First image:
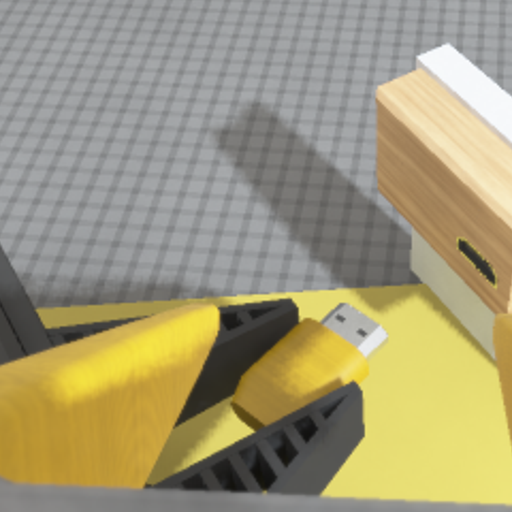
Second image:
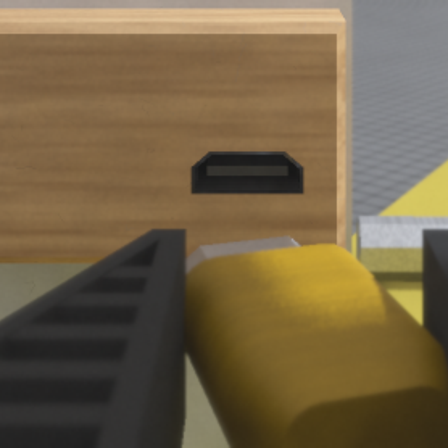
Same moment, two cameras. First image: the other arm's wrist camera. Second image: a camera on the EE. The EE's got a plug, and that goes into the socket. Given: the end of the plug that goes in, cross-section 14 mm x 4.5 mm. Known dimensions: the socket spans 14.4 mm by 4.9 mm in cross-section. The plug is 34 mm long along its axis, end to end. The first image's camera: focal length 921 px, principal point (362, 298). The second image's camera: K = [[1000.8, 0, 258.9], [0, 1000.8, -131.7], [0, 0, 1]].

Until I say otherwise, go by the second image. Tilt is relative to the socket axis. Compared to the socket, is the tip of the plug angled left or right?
Left.
